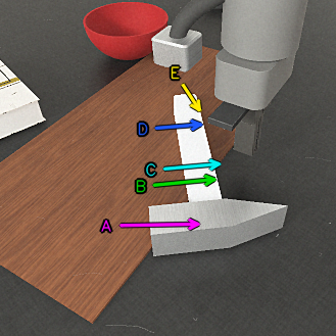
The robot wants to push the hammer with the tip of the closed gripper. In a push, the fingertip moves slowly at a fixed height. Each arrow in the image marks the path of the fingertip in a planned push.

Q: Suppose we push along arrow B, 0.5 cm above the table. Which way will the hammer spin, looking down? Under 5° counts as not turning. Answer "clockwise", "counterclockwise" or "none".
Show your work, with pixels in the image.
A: The push goes from (154, 185) to (214, 179).
In the image, it goes mostly right.
The center of mass is at (204, 217). Projected to the push's height, it's at (204, 224).
The push's line passes above the center of mass.
Pushing right, above the center of mass, turns it clockwise.
Answer: clockwise
